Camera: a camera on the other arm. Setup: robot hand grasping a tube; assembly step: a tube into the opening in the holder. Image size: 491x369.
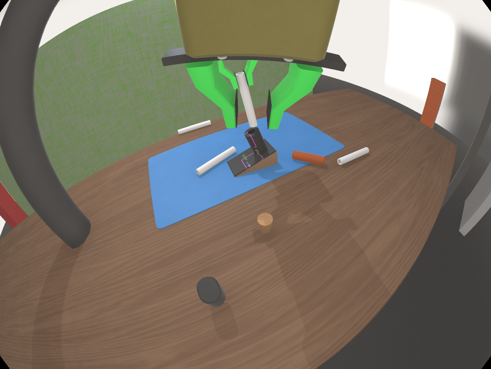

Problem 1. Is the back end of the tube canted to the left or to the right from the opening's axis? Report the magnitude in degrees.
Right, 9°

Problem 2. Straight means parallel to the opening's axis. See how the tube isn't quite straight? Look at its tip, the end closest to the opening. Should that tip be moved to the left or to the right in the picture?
Right

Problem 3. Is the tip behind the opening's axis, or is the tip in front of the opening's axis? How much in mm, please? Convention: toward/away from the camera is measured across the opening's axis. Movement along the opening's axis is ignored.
Hard to tell from this view: somewhere between 4.0 mm in front and 10.0 mm behind. I'd look again from closer, or from another side.

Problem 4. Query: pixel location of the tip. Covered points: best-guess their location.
(253, 125)

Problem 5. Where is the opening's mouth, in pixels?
(251, 131)

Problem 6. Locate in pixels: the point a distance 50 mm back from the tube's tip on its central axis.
(246, 99)

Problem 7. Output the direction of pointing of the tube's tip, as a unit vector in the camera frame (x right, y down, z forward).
[0.23, 0.62, 0.75]

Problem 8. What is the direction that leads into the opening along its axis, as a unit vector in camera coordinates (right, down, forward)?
[0.39, 0.58, 0.72]

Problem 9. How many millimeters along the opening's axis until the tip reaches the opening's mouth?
7.9 mm

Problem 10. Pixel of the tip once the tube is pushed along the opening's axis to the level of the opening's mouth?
(255, 128)
